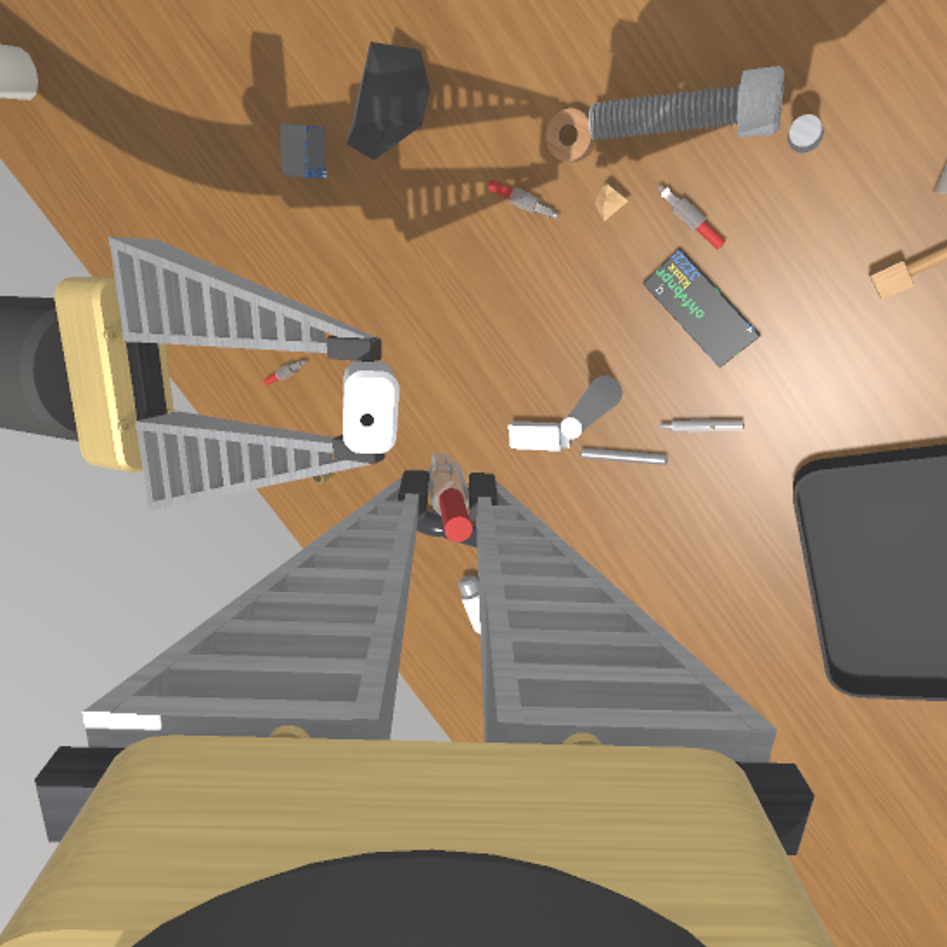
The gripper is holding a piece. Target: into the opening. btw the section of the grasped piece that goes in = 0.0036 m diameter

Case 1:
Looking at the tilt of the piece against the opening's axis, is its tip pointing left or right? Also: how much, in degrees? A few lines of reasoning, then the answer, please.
Tip at (440, 457)
50 mm back along its center line: (458, 528)
If it were straight, that would be at (472, 527)
The difference has a component of 14.0 px left
At about 4.24 px/mm, that's 14.0 / 4.24 = 3.3 mm
Its rear end leans asin(3.3 / 50) = 4° that way, so its tip points right
=> Right, 4°
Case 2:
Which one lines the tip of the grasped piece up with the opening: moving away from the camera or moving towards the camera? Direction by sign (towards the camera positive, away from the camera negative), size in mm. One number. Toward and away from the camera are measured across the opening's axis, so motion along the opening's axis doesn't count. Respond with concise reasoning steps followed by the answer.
Tip at (440, 457), opening at (367, 420)
Gap along the axis ≈ 1.2 mm
Pushed straight in, it lands at (439, 455)
Its miss has a component of 56.5 px away from the camera
Scale that way ≈ 3.13 px/mm
Offset = 56.5 / 3.13 = 18.1 mm
=> 18.1
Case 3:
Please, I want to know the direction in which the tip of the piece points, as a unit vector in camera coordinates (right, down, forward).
[-0.14, -0.33, 0.93]
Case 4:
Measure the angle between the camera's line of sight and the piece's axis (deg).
20°
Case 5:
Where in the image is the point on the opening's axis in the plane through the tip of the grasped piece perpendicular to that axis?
(367, 421)
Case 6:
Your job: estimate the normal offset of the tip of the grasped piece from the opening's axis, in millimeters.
24.9 mm
